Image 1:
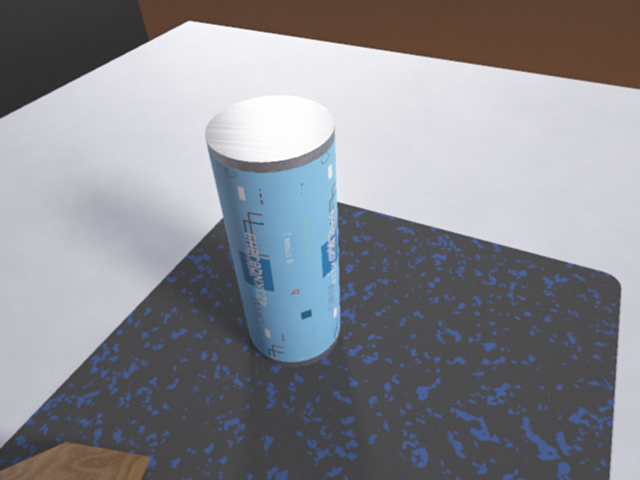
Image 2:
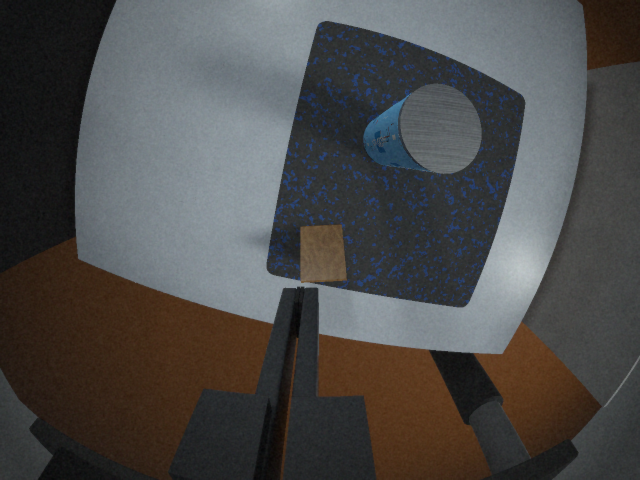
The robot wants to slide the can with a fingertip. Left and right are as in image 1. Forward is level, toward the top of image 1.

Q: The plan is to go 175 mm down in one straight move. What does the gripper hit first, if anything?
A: The wedge
